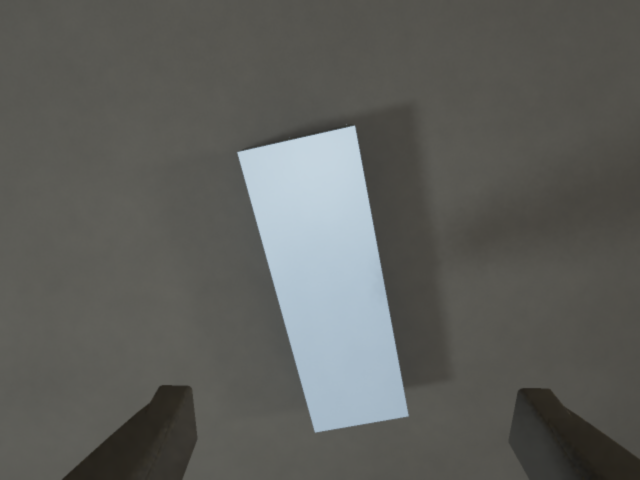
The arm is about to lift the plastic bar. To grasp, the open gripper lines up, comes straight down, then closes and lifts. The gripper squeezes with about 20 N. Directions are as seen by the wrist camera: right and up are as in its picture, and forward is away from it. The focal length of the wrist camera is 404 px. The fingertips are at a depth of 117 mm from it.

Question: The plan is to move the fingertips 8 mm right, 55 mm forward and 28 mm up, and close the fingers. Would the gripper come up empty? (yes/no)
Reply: no

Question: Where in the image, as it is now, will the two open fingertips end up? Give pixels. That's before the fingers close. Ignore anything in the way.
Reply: (254, 292) and (470, 294)
